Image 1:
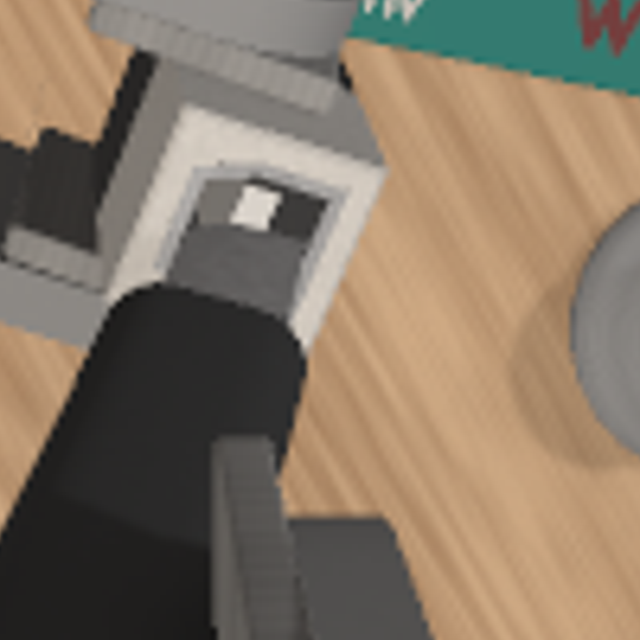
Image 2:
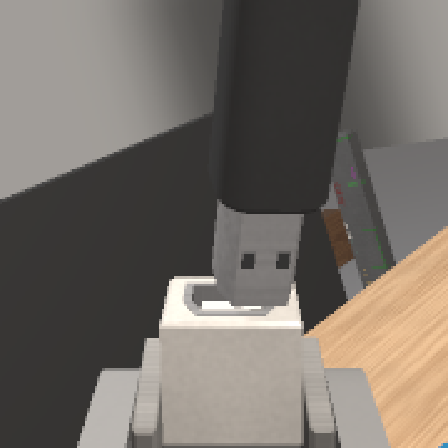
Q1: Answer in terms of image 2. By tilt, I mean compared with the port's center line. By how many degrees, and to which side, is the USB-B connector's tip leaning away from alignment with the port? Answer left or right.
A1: 5.9 degrees, left
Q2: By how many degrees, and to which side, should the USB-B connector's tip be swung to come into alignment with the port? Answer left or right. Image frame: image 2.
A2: 5.9 degrees, right
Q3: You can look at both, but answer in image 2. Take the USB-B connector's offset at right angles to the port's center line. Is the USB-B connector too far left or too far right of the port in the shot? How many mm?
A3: Right, 2.3 mm
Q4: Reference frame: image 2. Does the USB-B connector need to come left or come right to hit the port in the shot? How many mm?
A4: Left, 2.3 mm
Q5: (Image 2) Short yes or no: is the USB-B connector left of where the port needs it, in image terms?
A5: No
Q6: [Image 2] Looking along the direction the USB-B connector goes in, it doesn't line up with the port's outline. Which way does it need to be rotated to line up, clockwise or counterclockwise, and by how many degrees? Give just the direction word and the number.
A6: clockwise 9.8
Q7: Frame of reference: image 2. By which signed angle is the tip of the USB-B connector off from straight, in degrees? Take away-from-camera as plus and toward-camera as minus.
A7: +14.4°
